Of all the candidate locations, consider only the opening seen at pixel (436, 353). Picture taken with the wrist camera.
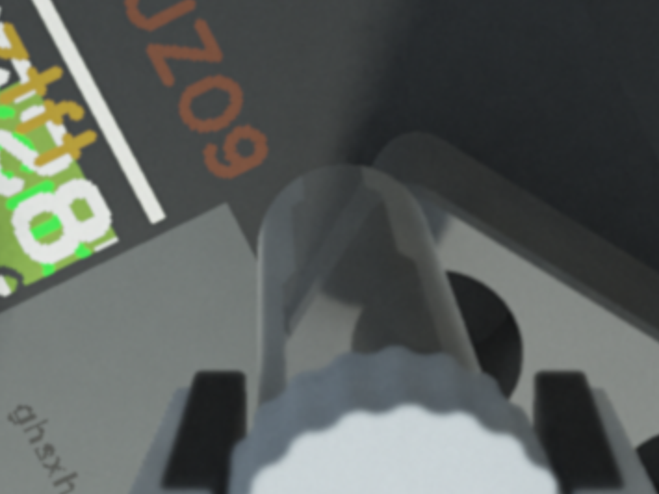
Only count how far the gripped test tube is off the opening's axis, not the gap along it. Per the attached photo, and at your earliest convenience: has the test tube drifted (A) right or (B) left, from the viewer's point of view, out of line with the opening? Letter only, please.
B

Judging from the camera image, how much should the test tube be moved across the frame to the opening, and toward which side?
16.8 mm toward the right

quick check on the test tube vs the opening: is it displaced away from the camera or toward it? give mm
toward the camera, 14.2 mm

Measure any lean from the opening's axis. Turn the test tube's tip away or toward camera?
away

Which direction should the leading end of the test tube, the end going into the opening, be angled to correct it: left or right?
right

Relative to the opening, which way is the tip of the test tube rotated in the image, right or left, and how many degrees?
Left, 9 degrees
